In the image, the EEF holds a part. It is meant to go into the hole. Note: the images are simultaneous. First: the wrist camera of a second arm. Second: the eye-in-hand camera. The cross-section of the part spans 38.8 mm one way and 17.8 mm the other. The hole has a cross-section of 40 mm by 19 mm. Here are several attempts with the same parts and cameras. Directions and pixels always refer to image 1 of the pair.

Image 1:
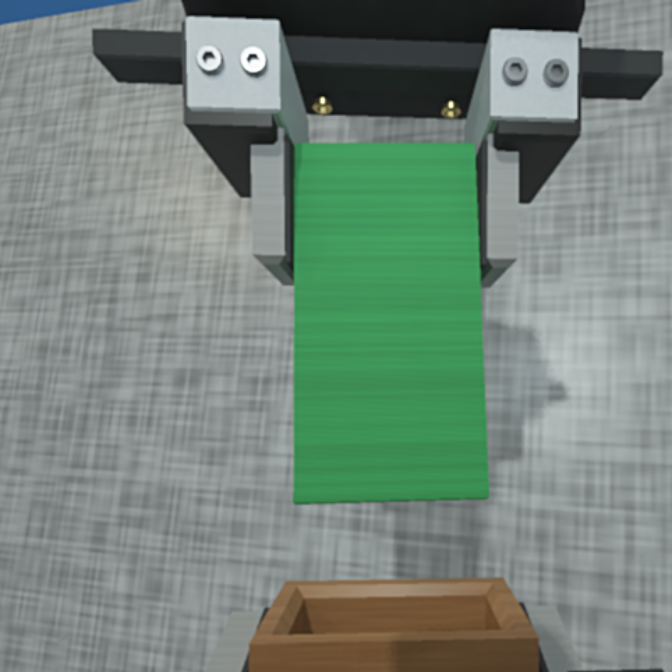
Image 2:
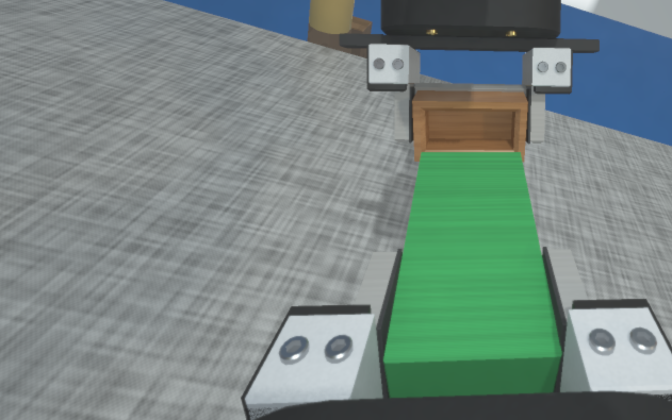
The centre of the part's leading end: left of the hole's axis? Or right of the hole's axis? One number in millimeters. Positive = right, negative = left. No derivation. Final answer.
-0.6
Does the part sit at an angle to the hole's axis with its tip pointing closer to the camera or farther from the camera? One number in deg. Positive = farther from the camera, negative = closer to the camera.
-10
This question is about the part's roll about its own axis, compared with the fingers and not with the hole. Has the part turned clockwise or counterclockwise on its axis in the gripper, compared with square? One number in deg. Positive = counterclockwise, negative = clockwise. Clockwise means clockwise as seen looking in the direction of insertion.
-1
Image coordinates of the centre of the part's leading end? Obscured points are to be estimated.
(392,500)
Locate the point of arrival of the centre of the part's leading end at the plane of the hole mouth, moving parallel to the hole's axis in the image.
(392,590)
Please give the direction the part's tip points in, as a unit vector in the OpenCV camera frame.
[0.03, 0.99, -0.12]

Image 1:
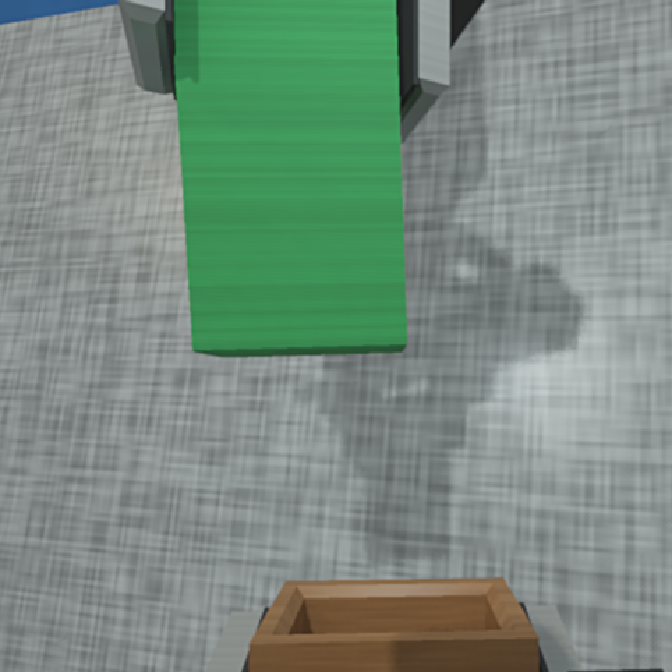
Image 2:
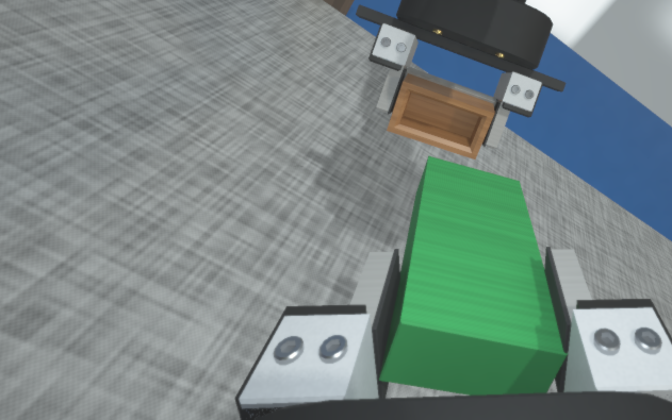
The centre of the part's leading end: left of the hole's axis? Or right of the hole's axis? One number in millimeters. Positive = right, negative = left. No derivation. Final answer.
-17.0
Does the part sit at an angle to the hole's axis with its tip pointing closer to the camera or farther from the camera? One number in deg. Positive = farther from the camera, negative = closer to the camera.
+1
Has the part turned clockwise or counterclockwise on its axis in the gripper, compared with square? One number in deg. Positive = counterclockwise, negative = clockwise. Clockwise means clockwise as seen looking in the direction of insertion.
-18
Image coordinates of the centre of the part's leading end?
(308,352)
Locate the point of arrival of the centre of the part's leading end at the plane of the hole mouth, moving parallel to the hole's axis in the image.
(311,602)
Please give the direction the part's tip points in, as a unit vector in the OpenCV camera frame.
[0.03, 1.00, 0.06]

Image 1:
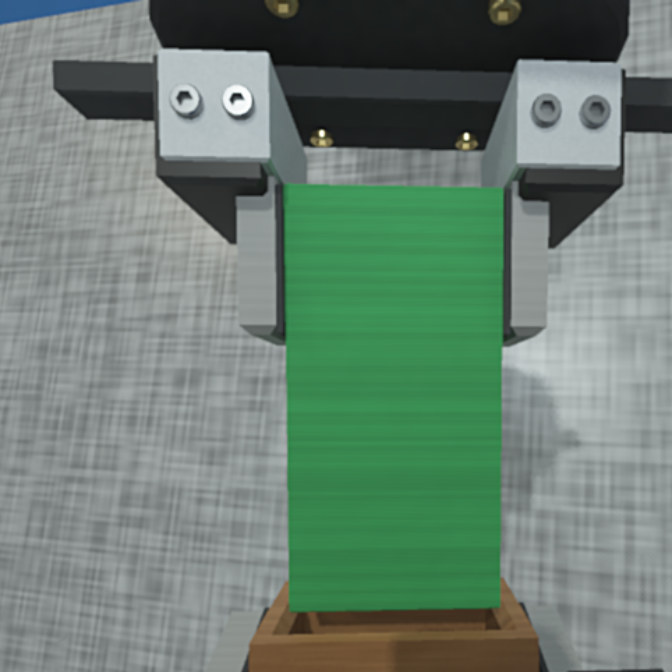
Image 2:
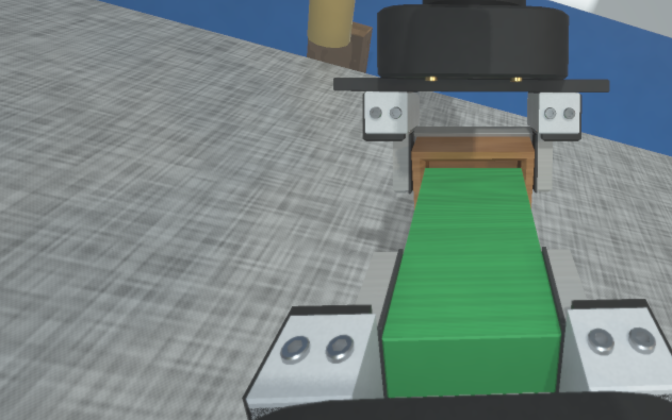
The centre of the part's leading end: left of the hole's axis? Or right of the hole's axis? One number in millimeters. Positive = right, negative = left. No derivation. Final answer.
0.0
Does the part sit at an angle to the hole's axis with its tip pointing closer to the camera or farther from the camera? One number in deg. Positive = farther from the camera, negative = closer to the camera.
0
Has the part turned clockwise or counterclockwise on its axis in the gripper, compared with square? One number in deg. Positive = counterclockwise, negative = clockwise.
0
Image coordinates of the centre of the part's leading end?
(395,592)
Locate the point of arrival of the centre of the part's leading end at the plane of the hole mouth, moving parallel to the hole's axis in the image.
(395,605)
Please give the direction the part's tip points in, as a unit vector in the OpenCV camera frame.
[0.00, 1.00, 0.05]
